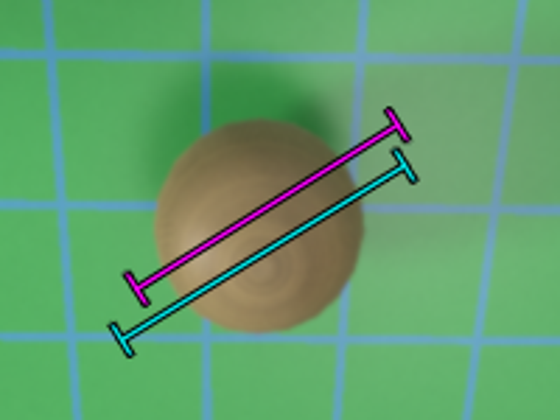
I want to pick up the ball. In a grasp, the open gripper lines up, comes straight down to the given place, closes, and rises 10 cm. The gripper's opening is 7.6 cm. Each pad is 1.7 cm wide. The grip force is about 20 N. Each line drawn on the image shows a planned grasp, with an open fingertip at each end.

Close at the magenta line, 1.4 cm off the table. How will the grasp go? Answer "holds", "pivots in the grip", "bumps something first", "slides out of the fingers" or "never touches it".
holds
